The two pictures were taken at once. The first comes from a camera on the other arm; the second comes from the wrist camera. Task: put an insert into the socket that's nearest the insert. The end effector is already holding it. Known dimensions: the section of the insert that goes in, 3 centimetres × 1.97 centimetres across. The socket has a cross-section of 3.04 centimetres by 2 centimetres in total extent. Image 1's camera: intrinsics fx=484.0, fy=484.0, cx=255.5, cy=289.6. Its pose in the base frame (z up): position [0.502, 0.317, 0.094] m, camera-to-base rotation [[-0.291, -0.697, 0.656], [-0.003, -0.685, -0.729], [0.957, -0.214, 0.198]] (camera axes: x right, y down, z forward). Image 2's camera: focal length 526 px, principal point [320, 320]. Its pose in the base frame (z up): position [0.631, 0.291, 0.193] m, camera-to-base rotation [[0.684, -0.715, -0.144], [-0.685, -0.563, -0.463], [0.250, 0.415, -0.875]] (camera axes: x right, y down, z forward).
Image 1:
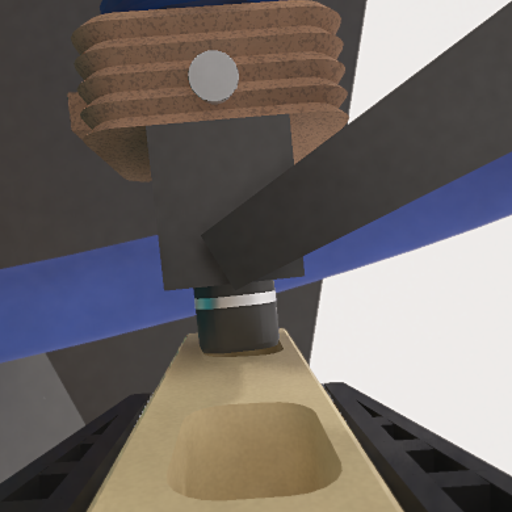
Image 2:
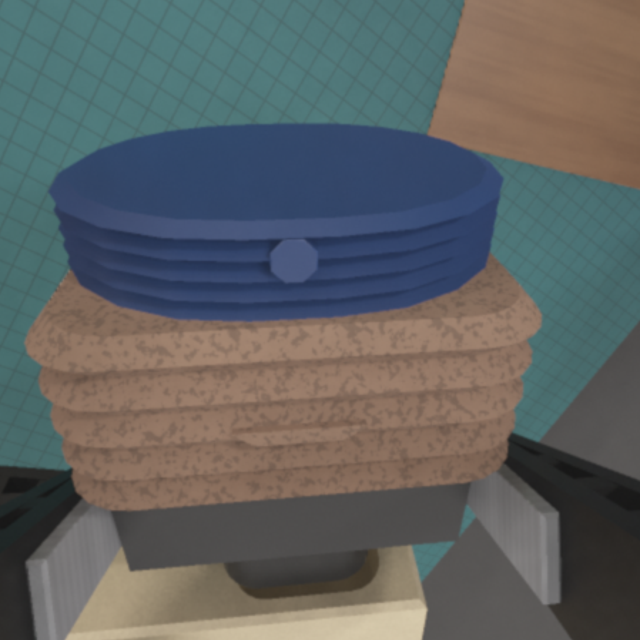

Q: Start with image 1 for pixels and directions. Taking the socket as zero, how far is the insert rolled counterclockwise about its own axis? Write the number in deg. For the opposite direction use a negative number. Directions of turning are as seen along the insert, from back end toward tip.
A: 1.2
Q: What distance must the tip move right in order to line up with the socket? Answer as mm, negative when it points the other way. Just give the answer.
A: 0.9
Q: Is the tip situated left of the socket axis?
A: Yes
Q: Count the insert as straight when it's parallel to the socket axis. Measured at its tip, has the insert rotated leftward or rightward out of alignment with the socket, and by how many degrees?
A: Rightward, 3.0°
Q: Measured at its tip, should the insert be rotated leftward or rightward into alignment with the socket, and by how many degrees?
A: Leftward, 3.0°
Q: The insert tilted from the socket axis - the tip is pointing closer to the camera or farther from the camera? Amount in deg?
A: Closer, 1.8°
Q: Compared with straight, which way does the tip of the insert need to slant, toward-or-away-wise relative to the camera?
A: Away from the camera
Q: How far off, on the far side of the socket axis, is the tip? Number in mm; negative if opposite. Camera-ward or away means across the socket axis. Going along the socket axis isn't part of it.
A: -2.3
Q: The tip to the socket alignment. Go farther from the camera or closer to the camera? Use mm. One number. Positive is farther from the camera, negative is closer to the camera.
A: 2.3
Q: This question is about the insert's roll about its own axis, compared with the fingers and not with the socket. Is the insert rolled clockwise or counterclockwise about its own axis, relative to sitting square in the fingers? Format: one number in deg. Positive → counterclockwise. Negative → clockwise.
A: 1.3
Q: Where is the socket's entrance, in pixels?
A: [242, 343]
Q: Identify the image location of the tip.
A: [239, 342]
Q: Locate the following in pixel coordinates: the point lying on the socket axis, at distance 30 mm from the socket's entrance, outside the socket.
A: [237, 230]
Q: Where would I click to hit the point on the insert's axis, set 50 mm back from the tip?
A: [219, 149]
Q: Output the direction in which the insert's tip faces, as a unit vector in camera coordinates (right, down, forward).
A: [0.10, 0.99, 0.05]
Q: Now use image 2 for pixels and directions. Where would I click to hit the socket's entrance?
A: [306, 549]
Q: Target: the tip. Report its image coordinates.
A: [295, 543]
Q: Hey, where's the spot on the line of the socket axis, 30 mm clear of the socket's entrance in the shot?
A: [299, 455]
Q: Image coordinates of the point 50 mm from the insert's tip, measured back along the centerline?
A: [288, 353]
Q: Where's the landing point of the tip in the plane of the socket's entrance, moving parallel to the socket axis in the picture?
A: [295, 546]
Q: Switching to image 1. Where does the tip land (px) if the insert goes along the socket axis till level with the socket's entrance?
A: [239, 345]
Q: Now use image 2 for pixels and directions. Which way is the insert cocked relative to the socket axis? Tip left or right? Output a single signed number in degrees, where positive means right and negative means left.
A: -1.9
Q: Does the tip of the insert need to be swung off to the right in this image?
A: Yes.
